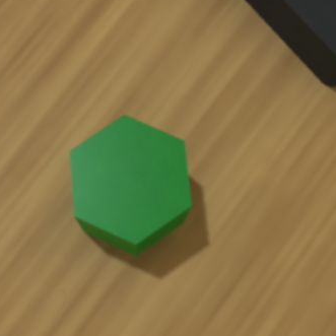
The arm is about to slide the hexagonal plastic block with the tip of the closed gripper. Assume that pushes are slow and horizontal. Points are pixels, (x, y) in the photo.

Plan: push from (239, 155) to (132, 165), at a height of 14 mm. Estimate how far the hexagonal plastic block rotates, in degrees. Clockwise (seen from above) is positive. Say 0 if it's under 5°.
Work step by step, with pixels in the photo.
In the photo, it goes mostly left.
The center of mass is at (130, 189).
The push's line passes above the center of mass.
Pushing left, above the center of mass, turns it counterclockwise.
Answer: -29
